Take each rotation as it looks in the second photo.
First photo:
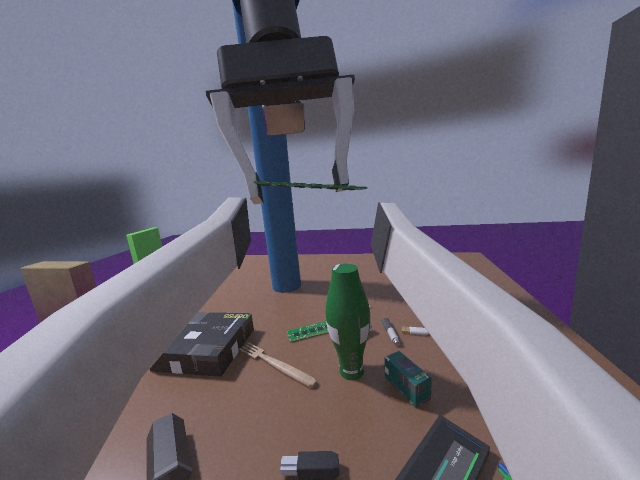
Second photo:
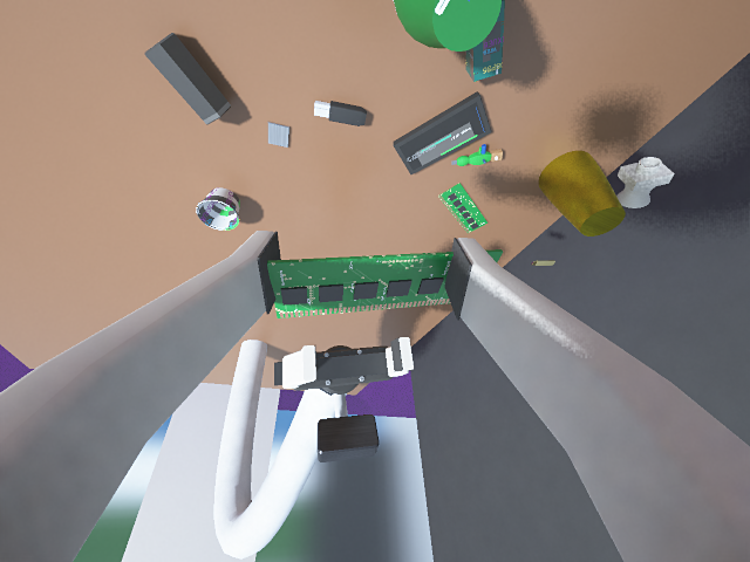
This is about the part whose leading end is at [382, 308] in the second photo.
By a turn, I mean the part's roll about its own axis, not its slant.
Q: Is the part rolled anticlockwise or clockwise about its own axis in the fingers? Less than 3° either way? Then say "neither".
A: anticlockwise

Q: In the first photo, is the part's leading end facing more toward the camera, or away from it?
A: toward

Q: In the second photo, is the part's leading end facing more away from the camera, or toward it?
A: away

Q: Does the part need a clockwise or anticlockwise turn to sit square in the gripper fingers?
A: clockwise
